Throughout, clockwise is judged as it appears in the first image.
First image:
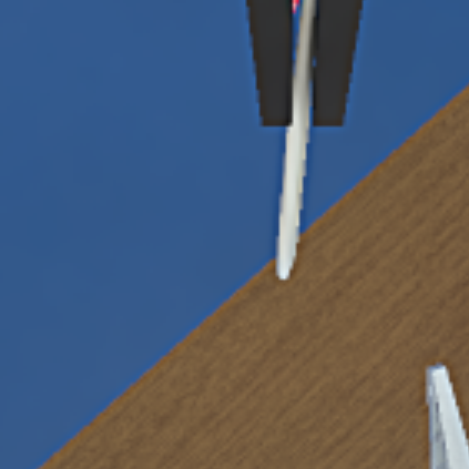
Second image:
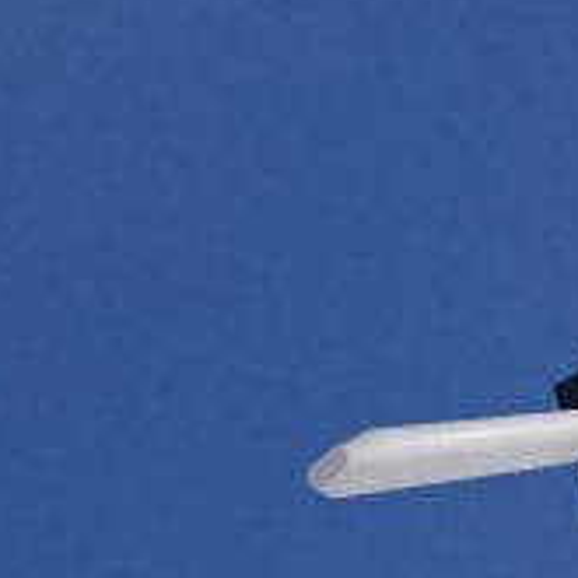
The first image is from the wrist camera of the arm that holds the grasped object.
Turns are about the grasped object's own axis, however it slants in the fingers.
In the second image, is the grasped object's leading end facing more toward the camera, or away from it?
toward

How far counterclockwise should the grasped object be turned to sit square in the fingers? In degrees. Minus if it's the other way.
13.2

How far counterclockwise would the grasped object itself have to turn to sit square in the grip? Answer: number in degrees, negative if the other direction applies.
13.2
